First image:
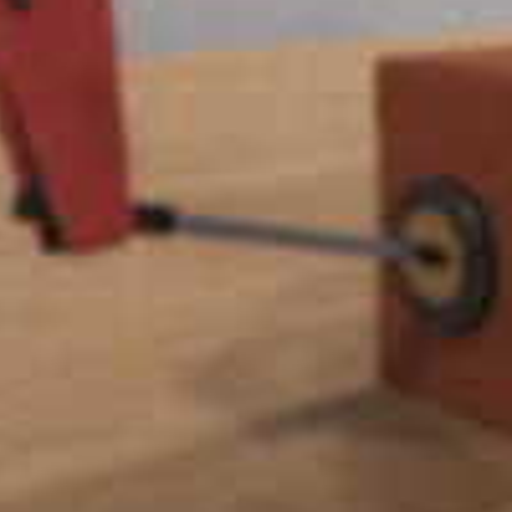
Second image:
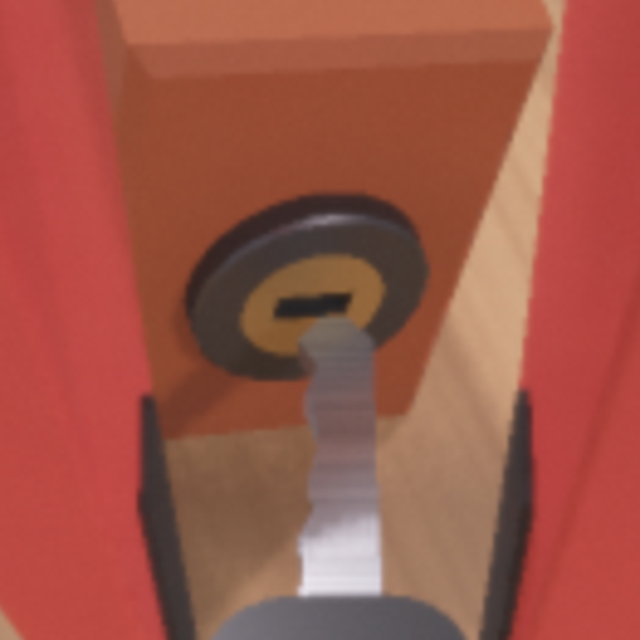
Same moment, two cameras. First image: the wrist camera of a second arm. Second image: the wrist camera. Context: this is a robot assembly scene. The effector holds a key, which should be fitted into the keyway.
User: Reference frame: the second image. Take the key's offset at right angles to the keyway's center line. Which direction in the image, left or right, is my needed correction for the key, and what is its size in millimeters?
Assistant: Left, 1 mm

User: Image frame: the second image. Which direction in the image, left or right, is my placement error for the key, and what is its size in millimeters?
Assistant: Right, 1 mm

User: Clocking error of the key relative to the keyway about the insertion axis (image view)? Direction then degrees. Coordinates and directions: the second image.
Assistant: CCW 11 deg

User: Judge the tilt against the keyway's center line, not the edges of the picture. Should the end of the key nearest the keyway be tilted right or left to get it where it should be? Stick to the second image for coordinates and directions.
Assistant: left

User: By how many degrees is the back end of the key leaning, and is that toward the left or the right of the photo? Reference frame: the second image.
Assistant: 11°, toward the left.

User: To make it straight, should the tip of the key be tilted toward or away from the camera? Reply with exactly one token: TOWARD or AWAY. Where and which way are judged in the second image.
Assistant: TOWARD

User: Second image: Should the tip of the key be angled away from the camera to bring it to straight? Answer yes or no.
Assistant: no
